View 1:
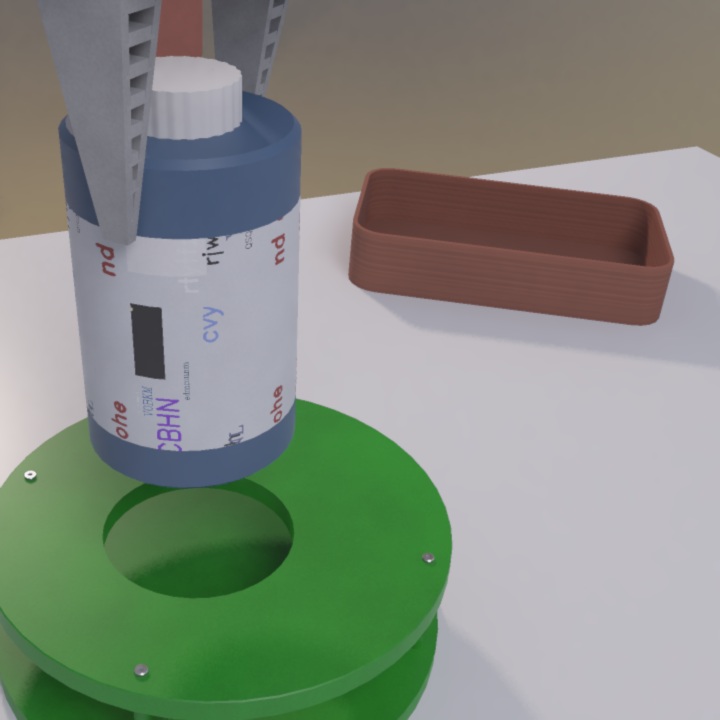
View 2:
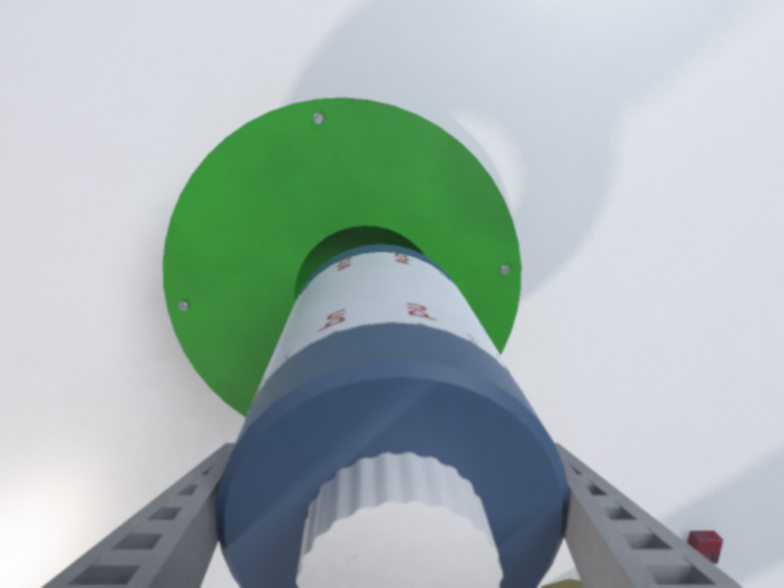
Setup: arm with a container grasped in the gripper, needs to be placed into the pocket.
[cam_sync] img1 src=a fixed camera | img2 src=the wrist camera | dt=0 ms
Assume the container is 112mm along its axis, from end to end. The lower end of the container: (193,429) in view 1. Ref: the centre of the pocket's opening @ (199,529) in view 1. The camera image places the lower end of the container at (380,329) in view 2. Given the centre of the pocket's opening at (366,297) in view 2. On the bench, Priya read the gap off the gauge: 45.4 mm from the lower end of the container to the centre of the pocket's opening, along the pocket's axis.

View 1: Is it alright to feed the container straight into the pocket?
No. Shift the container 2 mm right and 5 mm to the far side. Then guide it straight in.
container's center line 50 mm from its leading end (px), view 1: (188,286)
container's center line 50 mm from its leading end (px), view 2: (385,395)
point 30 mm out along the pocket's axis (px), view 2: (366,317)
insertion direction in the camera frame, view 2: [-0.05, -0.25, 0.97]
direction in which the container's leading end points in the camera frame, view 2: [-0.05, -0.29, 0.96]
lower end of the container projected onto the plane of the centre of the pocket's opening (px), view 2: (377,296)
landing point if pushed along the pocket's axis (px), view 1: (193,539)

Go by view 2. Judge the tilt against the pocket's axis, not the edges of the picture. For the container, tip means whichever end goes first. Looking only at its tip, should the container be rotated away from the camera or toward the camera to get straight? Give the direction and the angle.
Away from the camera, 2°

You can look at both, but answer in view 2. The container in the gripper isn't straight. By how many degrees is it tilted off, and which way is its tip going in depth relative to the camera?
2°, tip toward the camera
